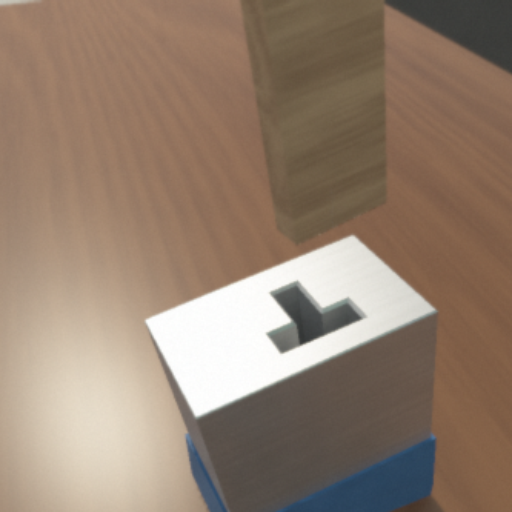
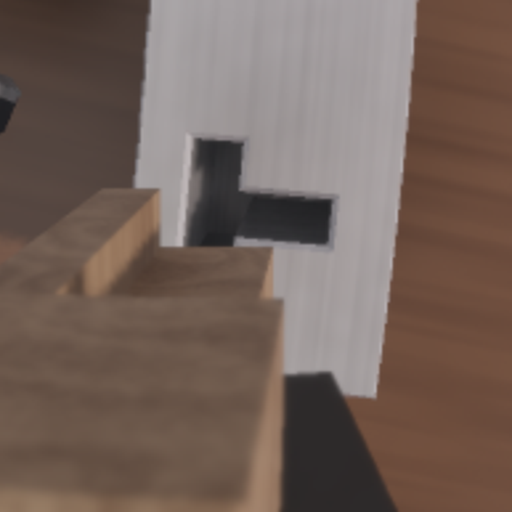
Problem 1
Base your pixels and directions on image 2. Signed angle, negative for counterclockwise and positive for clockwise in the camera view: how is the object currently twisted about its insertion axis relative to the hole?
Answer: -6°

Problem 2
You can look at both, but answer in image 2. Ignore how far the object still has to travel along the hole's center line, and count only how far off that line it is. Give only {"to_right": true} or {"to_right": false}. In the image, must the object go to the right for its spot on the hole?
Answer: {"to_right": true}

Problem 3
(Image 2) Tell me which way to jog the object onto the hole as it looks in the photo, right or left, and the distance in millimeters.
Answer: Right, 6.3 millimeters

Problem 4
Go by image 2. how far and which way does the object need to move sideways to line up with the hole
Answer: 6.3 mm right

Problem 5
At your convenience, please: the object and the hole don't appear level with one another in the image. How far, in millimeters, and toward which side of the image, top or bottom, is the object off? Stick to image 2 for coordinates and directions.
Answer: Toward the bottom, 2.2 mm

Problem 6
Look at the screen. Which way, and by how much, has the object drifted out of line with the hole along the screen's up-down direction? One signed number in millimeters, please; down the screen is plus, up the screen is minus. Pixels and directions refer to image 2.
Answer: +2.2 mm

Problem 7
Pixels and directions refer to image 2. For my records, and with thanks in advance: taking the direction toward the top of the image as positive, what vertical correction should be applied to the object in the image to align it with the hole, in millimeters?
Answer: +2.2 mm
